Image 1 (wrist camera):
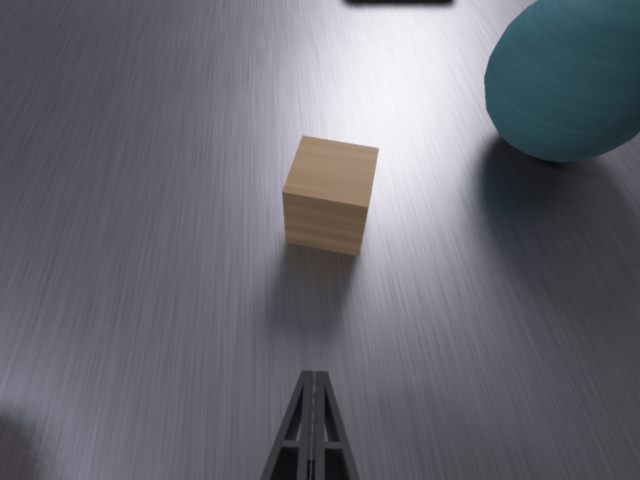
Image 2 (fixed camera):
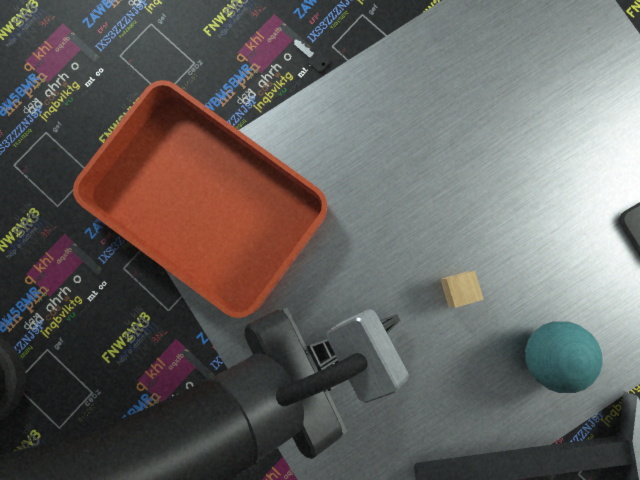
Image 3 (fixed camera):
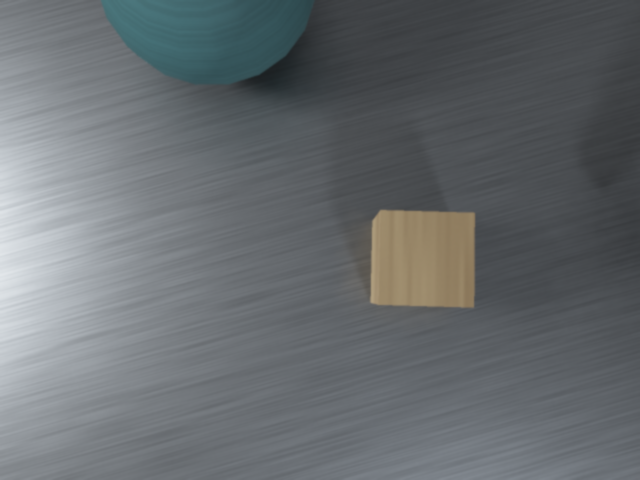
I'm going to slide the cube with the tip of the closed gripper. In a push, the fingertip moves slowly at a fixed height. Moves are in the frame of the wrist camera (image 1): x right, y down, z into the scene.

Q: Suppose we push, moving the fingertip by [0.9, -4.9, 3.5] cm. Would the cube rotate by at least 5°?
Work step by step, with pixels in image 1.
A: The push goes from [314, 385] to [342, 208].
In image 1, it goes mostly up.
The center of mass is at [331, 196]. Projected to the push's height, it's at [331, 186].
The push's line passes right of the center of mass.
Pushing up, right of the center of mass, turns it counterclockwise.
Answer: Yes
